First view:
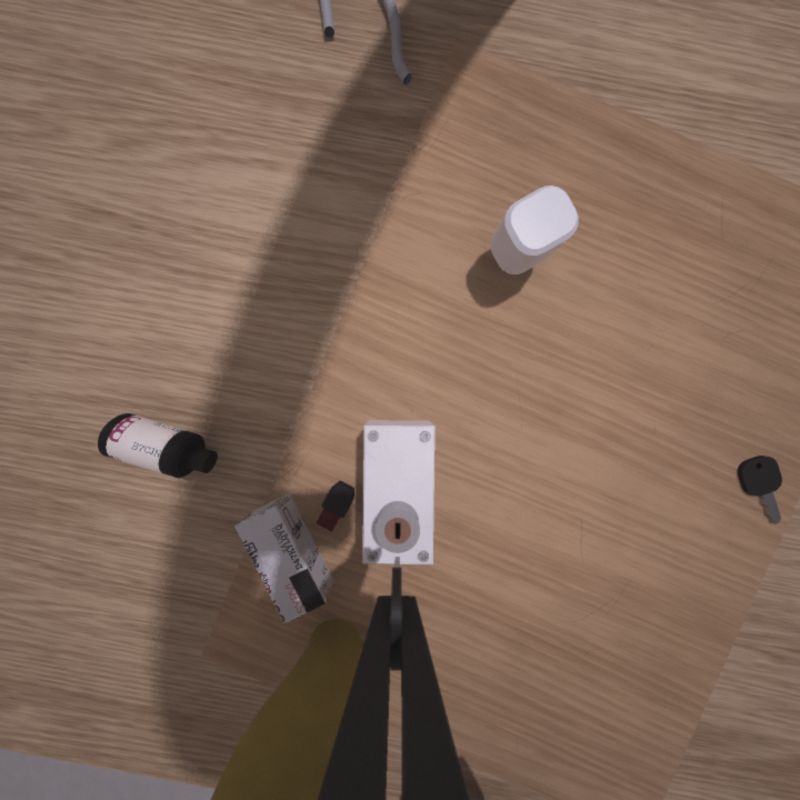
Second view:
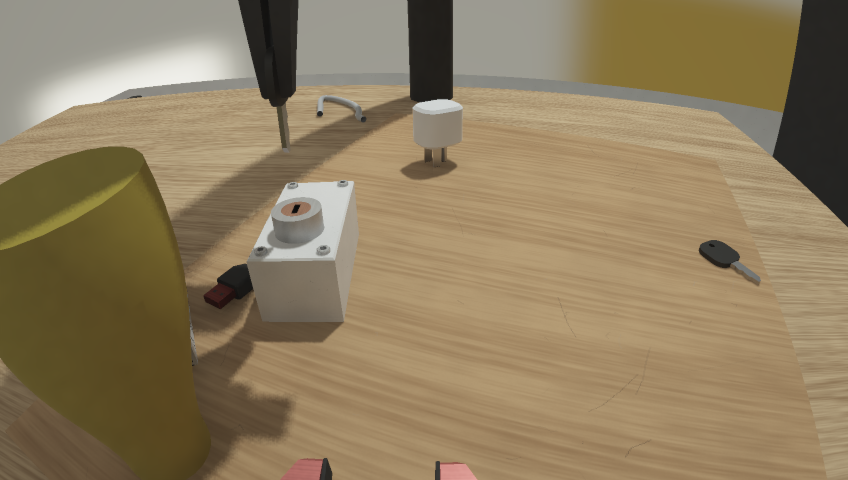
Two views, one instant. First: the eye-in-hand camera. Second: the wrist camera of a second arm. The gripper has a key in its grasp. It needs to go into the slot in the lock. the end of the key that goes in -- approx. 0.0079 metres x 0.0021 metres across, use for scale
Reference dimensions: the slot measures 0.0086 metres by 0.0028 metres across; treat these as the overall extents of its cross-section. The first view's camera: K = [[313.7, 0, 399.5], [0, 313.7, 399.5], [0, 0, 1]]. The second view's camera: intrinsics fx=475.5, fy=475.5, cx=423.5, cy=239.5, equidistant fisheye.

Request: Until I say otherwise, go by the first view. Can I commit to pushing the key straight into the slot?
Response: Yes. It's lined up and straight, so slide it straight in.
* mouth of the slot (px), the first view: (397, 530)
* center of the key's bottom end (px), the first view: (397, 559)
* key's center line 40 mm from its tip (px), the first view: (396, 629)
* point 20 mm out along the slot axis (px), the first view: (397, 550)
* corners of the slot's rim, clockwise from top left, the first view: (394, 522), (400, 522), (400, 539), (394, 539)
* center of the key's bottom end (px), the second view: (287, 151)
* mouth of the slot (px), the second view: (296, 208)
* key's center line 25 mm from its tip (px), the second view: (280, 94)
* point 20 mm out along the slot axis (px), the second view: (289, 168)
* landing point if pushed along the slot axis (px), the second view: (296, 208)
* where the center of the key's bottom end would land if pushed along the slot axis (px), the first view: (397, 531)
